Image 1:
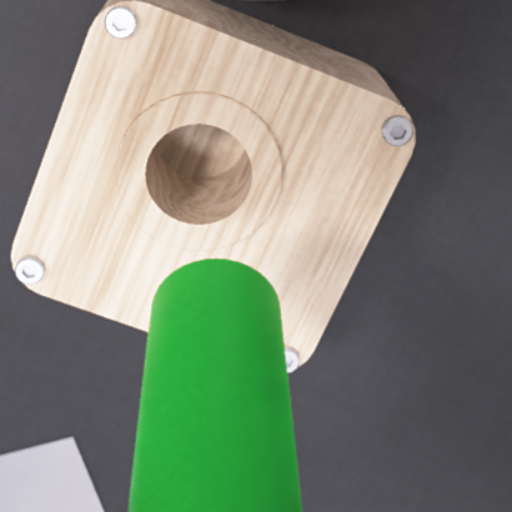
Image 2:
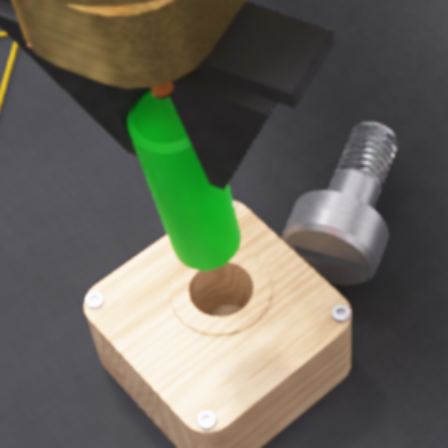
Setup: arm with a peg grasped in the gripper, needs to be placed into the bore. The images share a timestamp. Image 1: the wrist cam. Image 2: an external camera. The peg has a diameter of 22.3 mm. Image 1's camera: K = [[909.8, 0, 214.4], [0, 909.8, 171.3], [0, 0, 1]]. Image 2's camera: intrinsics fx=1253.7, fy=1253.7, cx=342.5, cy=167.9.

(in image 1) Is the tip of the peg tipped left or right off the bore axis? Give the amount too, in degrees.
0°
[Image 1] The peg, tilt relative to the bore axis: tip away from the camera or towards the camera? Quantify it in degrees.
Towards, 7°
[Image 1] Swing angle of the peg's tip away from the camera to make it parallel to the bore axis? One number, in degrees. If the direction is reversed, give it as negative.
7
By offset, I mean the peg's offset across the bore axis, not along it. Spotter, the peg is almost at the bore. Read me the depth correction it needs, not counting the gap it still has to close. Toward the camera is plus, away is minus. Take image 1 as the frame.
+9 mm
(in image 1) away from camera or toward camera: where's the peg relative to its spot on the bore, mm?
away from camera, 9 mm
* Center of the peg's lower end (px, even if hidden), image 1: [215, 307]
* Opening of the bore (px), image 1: [198, 175]
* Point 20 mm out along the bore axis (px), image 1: [197, 210]
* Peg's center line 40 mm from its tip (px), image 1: [215, 480]
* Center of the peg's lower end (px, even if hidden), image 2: [207, 242]
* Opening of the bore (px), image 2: [221, 288]
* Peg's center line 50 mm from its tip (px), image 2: [181, 160]
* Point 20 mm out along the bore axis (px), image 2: [216, 257]
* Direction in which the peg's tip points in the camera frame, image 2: [0.06, 0.52, 0.85]
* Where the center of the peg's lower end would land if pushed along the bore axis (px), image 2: [217, 311]
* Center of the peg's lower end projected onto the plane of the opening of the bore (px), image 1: [215, 212]
